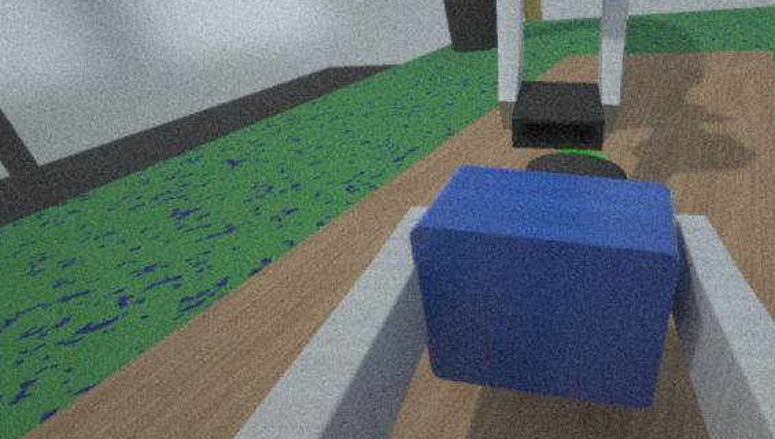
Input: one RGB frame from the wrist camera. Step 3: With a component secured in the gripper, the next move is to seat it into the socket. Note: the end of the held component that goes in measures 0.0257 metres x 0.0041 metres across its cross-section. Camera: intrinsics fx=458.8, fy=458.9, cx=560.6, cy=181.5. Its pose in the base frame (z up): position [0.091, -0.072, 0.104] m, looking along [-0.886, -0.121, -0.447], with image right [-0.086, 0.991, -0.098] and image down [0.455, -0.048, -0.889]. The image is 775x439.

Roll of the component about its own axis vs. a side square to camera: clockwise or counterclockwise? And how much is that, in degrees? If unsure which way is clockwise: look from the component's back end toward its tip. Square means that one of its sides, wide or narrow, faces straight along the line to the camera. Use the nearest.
counterclockwise, 9 degrees

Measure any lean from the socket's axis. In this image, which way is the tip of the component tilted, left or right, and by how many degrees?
Right, 7 degrees

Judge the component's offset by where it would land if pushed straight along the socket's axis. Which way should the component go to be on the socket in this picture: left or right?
left

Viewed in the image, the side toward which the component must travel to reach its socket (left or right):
Left

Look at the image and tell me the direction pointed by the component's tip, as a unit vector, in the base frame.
[-1.00, 0.06, 0.03]

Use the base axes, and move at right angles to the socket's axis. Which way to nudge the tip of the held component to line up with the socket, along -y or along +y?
-y

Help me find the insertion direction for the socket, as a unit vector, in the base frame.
[-1.00, -0.07, 0.05]

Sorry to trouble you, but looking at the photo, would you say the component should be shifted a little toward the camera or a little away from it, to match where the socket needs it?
toward

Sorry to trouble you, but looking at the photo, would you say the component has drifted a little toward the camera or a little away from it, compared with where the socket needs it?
away

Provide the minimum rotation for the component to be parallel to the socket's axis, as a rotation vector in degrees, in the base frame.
[0, 1, 7]

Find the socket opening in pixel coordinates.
(557, 134)

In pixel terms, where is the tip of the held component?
(580, 153)

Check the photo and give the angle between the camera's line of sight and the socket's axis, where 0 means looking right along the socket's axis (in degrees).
23 degrees

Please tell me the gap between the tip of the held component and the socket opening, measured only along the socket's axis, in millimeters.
12.5 mm

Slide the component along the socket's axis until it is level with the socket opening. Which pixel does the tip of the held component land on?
(580, 138)

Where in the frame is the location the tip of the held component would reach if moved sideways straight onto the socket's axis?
(557, 149)

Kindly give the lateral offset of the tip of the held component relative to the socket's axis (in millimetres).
8.4 mm
